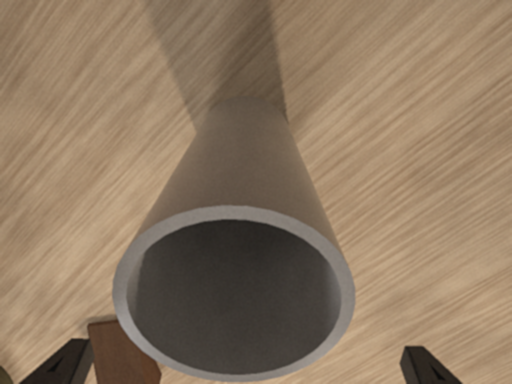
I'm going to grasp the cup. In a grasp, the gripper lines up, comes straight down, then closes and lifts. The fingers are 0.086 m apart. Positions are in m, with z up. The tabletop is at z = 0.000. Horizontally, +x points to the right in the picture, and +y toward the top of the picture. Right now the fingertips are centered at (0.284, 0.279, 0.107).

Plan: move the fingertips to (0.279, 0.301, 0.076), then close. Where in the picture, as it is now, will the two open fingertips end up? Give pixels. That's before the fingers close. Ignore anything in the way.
(97, 220) and (369, 226)

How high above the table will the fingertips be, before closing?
0.076 m

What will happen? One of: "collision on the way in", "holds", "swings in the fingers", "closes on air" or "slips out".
holds
